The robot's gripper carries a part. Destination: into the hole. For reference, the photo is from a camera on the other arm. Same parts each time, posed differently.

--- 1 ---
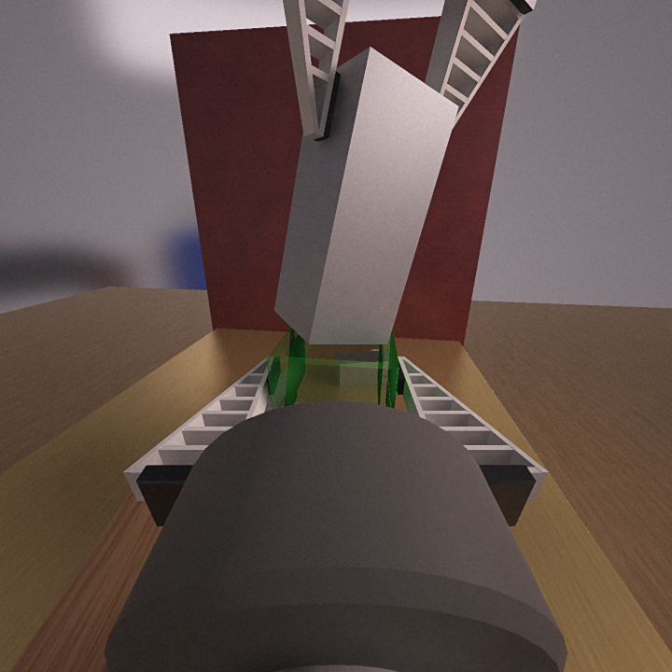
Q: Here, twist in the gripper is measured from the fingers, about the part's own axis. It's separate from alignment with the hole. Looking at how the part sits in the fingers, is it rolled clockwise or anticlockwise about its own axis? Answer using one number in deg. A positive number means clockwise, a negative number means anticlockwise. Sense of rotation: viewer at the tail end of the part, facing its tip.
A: 0
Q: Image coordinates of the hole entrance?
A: [337, 340]
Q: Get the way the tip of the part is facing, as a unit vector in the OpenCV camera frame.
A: [-0.22, 0.92, 0.32]

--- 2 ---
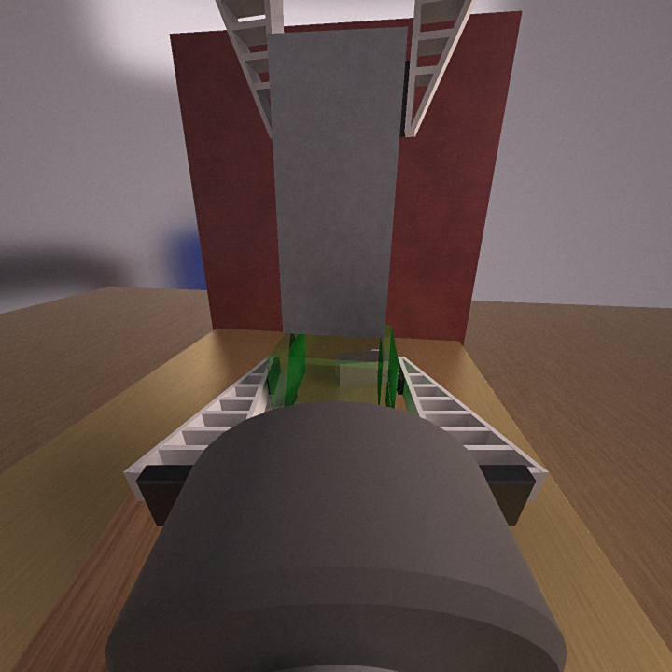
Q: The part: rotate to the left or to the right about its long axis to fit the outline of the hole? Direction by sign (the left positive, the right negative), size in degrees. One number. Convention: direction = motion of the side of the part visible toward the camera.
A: 0
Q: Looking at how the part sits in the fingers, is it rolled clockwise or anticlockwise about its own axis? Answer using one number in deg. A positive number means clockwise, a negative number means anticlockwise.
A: -8
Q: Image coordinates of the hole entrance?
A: [337, 340]
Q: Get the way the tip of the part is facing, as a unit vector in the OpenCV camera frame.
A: [-0.01, 0.93, 0.36]

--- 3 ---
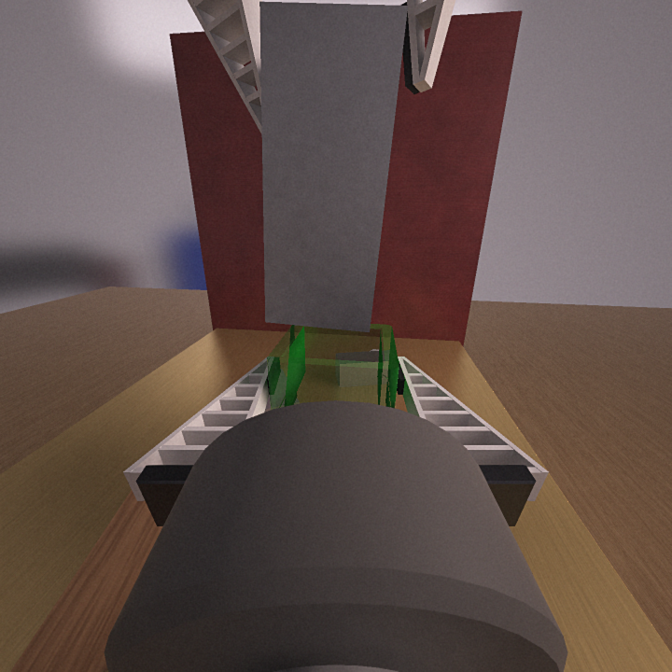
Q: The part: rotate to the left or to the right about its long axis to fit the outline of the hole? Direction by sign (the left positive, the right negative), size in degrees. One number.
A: 1
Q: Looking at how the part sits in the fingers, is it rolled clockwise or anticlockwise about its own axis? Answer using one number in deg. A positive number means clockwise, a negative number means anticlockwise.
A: -24
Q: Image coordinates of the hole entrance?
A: [337, 340]
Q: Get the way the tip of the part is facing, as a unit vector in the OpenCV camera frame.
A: [-0.07, 0.93, 0.37]

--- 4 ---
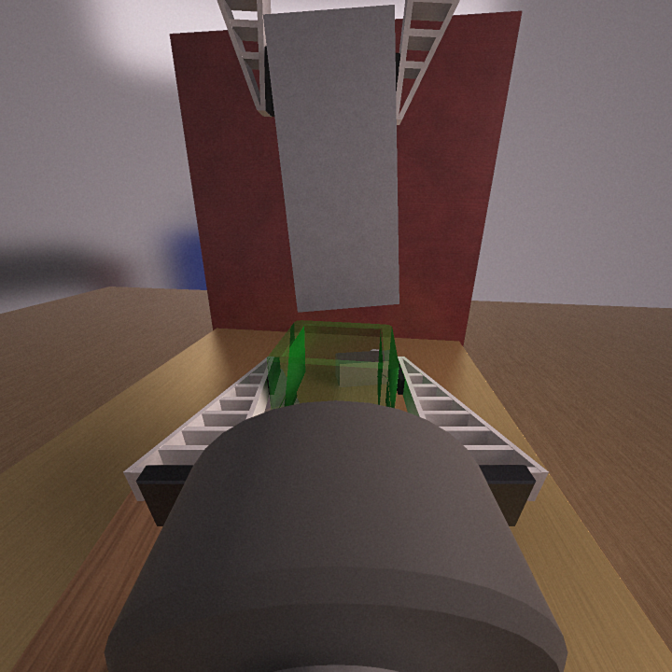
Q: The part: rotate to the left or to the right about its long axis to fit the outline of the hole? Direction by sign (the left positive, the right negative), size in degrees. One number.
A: 8
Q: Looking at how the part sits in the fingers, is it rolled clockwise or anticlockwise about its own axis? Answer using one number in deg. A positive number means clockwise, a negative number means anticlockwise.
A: -5
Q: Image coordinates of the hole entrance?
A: [337, 340]
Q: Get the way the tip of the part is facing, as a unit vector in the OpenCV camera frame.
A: [0.08, 0.95, 0.29]

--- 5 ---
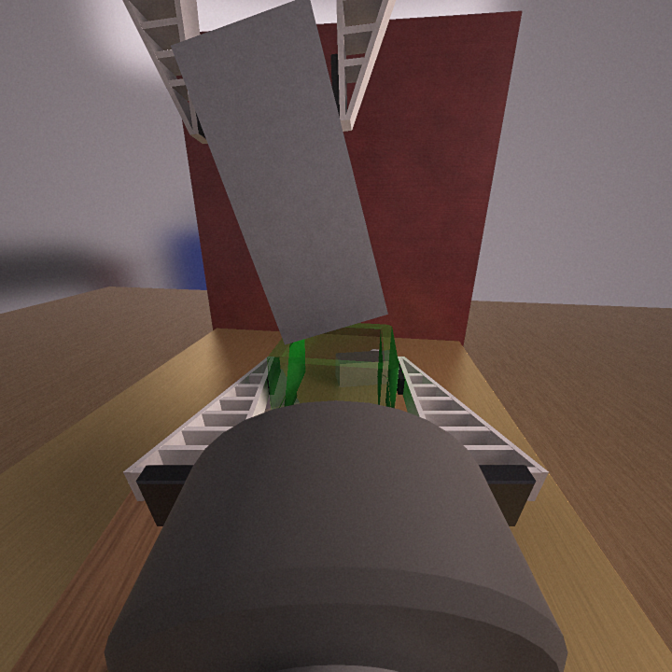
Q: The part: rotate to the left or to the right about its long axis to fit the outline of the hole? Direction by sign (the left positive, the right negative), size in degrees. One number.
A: 9
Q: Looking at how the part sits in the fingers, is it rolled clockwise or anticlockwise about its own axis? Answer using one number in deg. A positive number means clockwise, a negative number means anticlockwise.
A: -9
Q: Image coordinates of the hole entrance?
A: [337, 340]
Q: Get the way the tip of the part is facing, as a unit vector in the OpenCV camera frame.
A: [0.29, 0.90, 0.32]

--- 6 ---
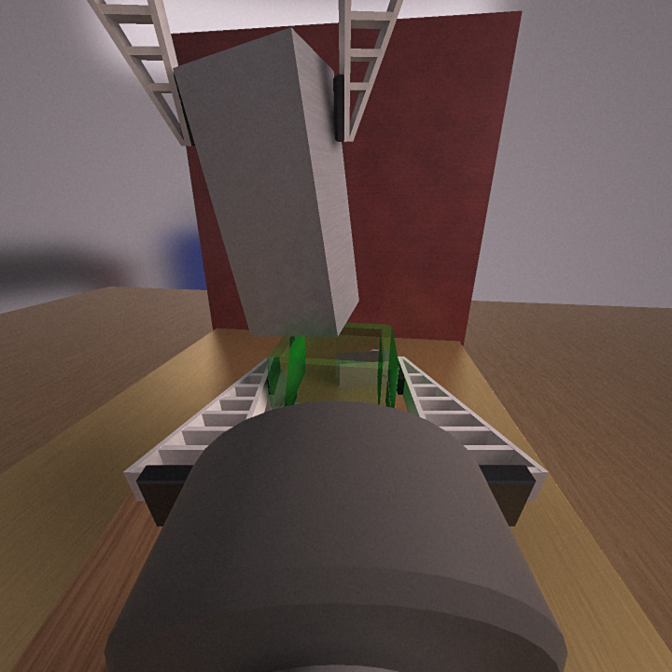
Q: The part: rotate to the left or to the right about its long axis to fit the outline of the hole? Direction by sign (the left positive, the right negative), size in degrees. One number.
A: -10
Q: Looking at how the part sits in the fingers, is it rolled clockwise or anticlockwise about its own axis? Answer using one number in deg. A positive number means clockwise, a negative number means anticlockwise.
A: 26
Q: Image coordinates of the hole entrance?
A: [337, 340]
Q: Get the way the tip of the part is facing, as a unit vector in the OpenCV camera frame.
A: [0.14, 0.89, 0.43]

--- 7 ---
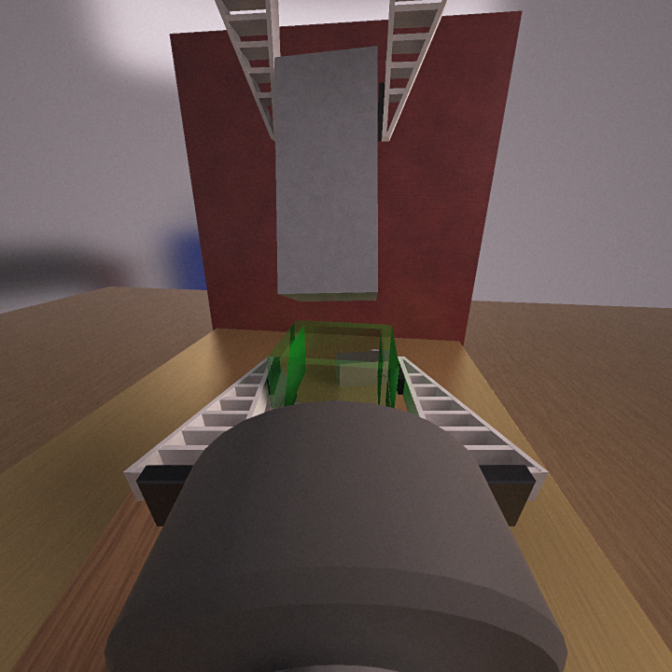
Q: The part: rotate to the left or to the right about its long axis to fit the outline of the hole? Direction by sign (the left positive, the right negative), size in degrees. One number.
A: 0
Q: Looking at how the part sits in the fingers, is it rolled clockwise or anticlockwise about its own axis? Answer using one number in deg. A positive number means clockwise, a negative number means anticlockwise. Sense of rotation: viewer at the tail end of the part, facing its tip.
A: 1
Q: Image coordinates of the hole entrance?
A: [337, 340]
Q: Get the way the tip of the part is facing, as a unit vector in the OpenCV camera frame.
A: [0.01, 1.00, 0.04]

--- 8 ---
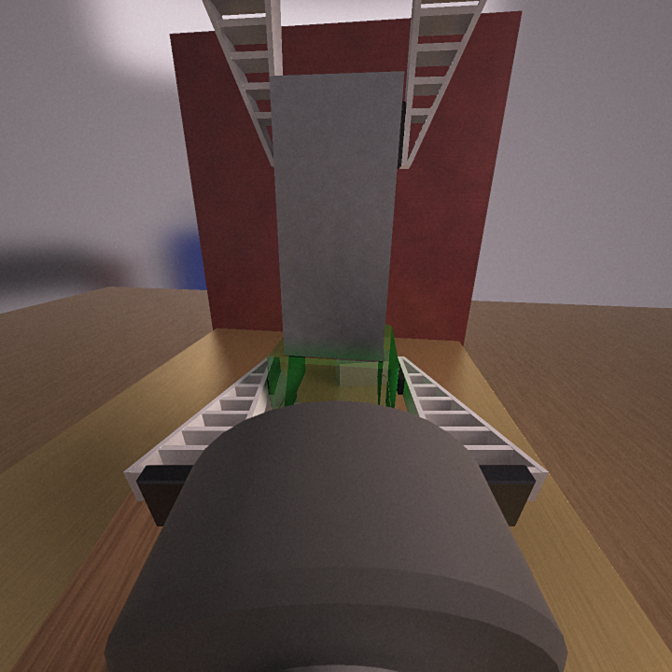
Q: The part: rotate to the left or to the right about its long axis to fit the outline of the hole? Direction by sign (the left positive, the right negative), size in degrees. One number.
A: 0
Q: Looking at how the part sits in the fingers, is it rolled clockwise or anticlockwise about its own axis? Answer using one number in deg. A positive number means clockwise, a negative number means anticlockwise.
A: 0
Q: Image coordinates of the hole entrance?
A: [337, 340]
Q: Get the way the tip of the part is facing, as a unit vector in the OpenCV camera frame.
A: [-0.01, 0.93, 0.36]
